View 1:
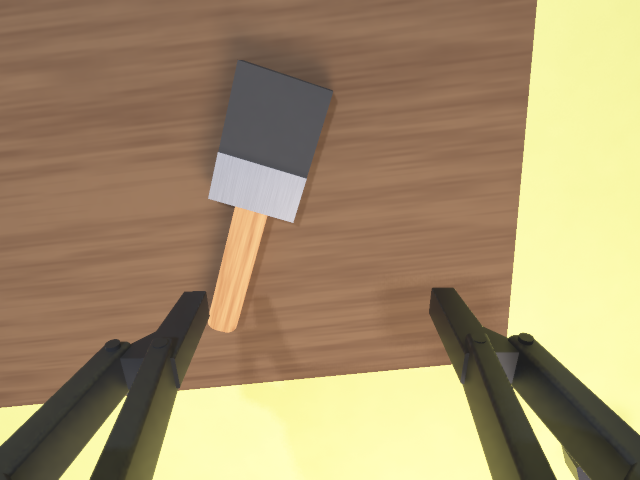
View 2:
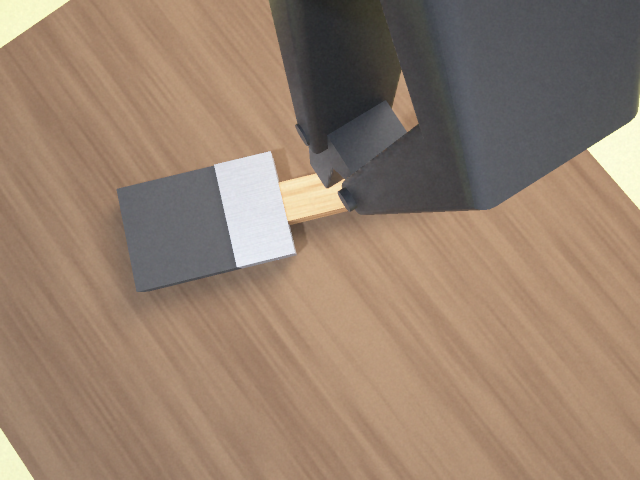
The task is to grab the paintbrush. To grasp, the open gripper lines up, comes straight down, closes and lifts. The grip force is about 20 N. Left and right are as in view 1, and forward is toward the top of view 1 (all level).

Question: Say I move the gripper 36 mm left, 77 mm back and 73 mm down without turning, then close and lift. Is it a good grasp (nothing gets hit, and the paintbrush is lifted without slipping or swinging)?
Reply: No.

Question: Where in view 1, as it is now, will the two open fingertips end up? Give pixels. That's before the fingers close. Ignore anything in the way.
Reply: (193, 343) and (333, 341)

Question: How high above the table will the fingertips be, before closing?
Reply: 6 mm
